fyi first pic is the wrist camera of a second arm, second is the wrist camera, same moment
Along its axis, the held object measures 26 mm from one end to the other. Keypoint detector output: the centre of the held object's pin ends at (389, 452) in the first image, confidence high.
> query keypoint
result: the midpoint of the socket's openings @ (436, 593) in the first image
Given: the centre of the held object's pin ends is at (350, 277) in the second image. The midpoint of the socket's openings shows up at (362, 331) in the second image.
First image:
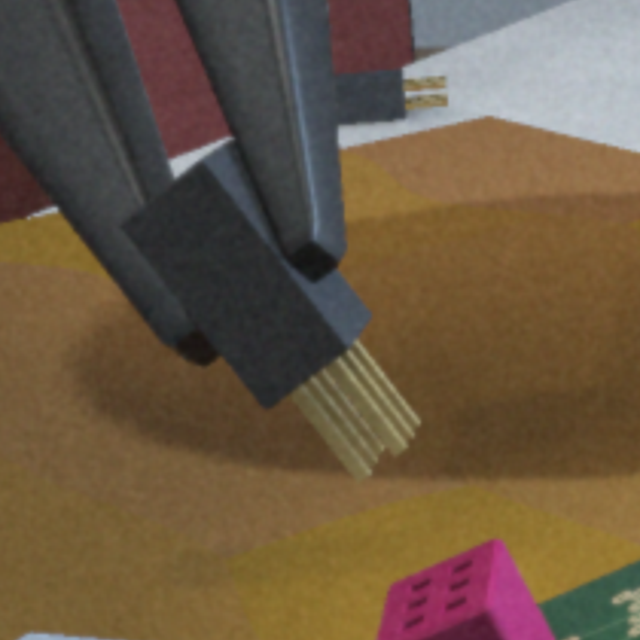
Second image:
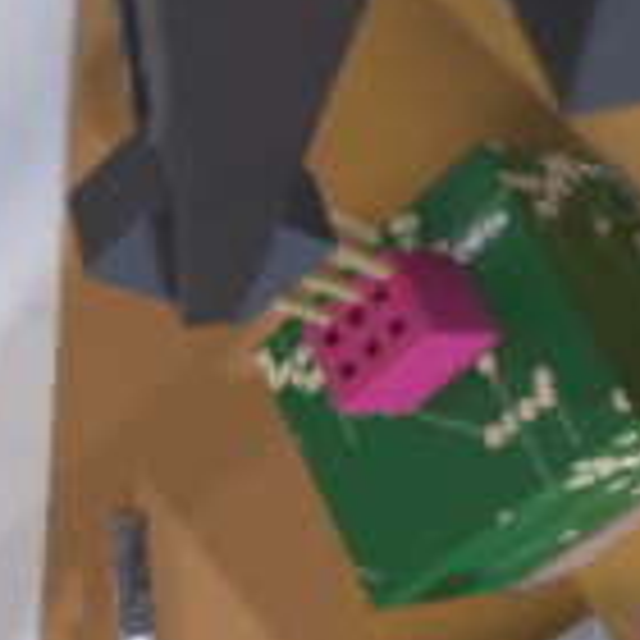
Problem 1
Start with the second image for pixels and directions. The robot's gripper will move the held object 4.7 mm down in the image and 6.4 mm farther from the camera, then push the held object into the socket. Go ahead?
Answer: No. Swing the held object's back end 12° down in the image and 2° closer to the camera, pivoting on its tip. Then make that move, and guide it straight in.
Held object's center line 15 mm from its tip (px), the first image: (267, 295)
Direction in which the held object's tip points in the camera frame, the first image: [0.61, 0.77, 0.19]
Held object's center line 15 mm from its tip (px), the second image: (223, 229)
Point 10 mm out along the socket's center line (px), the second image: (287, 329)
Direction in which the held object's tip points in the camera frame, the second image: [0.71, 0.25, 0.65]
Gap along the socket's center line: 9.2 mm
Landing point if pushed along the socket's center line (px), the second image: (418, 281)
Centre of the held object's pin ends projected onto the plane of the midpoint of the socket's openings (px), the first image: (444, 553)
